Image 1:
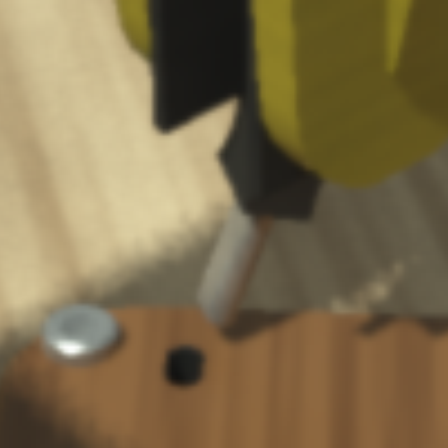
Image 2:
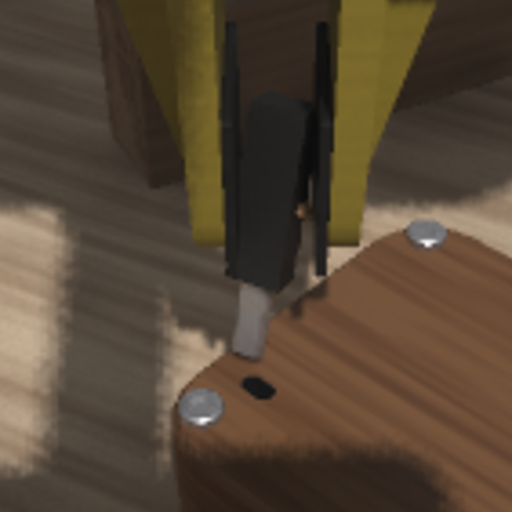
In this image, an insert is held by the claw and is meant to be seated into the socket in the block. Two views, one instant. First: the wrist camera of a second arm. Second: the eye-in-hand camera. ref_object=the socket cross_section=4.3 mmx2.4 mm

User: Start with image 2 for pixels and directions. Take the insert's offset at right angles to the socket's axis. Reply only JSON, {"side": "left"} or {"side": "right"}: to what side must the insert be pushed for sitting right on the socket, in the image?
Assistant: {"side": "right"}
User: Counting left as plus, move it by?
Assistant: -1.1 mm
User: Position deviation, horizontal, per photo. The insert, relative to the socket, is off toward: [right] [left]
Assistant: Left
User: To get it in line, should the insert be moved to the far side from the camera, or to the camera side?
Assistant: To the camera side, 3.7 mm.
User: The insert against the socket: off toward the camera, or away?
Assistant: away
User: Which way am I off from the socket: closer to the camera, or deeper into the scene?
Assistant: Deeper into the scene.
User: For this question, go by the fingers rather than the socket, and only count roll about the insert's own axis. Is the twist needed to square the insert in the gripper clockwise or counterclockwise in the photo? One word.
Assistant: counterclockwise
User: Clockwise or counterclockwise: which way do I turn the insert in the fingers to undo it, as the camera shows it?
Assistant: counterclockwise
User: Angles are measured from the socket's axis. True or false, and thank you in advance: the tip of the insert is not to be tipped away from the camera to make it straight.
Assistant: False
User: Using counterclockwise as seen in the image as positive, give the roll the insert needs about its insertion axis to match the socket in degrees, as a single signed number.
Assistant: -18
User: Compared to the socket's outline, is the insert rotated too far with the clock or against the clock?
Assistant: against
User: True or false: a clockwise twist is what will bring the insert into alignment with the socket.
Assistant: True
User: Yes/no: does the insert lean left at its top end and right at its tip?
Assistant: no
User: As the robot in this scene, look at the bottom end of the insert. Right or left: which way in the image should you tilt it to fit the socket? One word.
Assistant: right
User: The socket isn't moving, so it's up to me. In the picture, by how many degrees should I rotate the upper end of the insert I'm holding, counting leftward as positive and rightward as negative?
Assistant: 9°
